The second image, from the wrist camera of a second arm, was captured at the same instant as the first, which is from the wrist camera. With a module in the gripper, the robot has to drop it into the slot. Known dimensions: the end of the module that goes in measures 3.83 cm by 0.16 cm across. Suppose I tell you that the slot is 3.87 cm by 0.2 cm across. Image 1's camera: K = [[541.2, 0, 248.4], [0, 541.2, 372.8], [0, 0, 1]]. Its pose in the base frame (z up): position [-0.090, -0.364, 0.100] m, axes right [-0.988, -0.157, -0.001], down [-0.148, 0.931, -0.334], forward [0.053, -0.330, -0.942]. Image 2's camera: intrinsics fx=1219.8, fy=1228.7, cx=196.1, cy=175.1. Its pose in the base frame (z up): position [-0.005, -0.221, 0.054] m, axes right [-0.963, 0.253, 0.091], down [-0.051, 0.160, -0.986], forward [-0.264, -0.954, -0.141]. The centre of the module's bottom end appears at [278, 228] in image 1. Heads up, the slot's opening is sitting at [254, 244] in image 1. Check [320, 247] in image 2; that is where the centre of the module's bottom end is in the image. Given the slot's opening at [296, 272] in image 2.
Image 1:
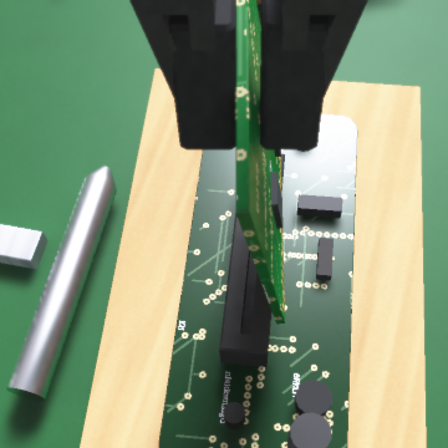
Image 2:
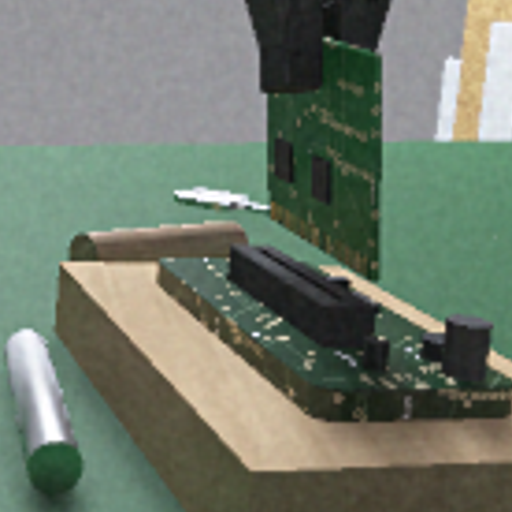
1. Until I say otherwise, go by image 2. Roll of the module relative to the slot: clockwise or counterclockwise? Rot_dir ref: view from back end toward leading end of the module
counterclockwise

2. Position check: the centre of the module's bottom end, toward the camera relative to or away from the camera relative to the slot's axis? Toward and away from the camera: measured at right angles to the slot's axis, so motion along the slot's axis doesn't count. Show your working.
Image 2: leading end at [320, 247], slot at [296, 272]
Image 1: leading end at [278, 228], slot at [254, 244]
Let g be the gap along the axis, d the offset away from image 2's camera, and s the offset to the right in image 2
s ≈ 3.6 mm
In image 2 it looks 4.9 mm out along the axis: 0.98 g + 0.21 d = 4.9
In image 1 it looks 2.9 mm out along the axis: 0.54 g + 0.73 d - 0.41 s = 2.9
Solving: g = 4.4 mm, d = 2.7 mm
Answer: away

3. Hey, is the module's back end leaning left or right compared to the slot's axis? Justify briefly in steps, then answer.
Leading end at [320, 247]
20 mm back along its center line: [319, 140]
If it were straight, that would be at [331, 137]
The difference has a component of 11.7 px left
At about 5.65 px/mm, that's 11.7 / 5.65 = 2.1 mm
Its back end leans asin(2.1 / 20) = 6° that way, so its leading end points right
Answer: left

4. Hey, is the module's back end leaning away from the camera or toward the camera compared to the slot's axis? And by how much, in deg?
toward, 9 deg
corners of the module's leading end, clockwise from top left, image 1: [272, 142], [280, 141], [285, 323], [276, 324]
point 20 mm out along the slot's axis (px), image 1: [255, 175]
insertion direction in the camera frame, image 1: [0.00, 0.33, 0.94]
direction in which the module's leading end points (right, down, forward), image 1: [0.17, 0.25, 0.95]
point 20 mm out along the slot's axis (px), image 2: [308, 161]
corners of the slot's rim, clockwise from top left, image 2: [253, 248], [262, 248], [348, 300], [337, 300]
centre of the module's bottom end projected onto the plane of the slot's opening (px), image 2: [317, 271]
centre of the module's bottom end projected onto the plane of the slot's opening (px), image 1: [277, 241]

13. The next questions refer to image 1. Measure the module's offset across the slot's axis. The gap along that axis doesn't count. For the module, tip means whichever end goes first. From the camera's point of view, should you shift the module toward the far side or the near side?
The near side

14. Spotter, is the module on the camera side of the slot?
No
